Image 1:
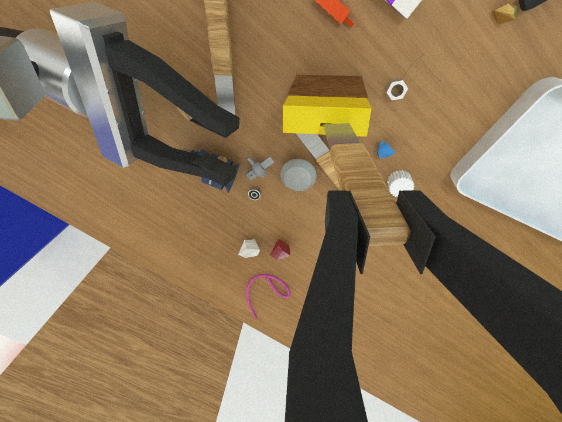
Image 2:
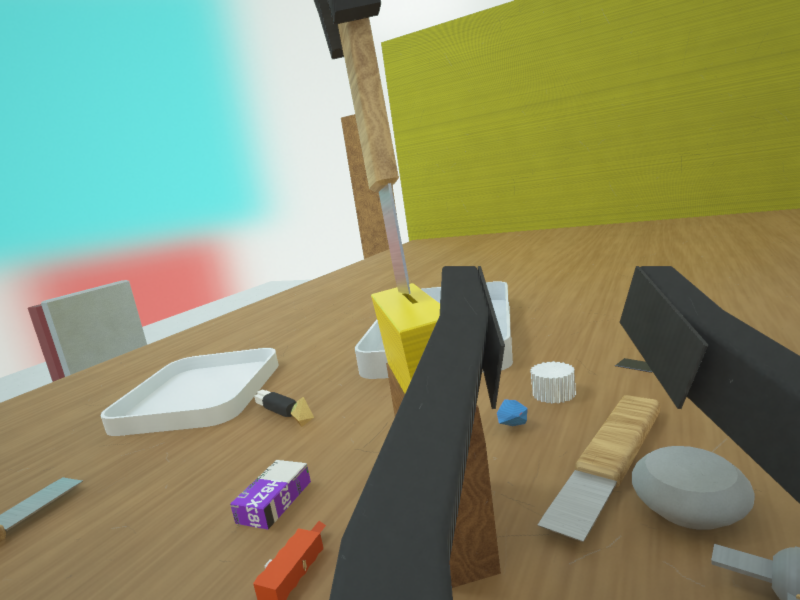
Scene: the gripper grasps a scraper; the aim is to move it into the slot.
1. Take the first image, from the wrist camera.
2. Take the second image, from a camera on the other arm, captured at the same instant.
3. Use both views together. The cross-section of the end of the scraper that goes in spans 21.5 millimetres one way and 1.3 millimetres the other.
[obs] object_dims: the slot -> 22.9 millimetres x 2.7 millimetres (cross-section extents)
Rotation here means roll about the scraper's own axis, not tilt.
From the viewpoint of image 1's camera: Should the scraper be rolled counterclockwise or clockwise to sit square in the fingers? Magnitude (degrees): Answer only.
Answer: Clockwise, 4 degrees
